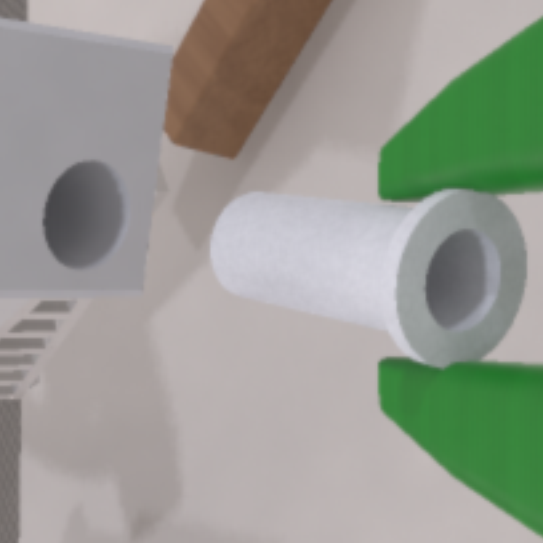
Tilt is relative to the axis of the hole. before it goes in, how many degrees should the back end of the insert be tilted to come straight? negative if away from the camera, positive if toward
-8°

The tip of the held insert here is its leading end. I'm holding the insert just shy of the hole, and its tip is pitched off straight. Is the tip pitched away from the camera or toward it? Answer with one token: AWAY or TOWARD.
AWAY

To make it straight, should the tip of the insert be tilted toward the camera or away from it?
The tip should be tilted 8° toward the camera.

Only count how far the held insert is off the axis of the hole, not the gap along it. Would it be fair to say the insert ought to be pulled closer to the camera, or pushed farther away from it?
pulled

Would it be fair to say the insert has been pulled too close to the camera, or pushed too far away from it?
pushed

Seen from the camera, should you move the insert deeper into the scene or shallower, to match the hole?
Shallower
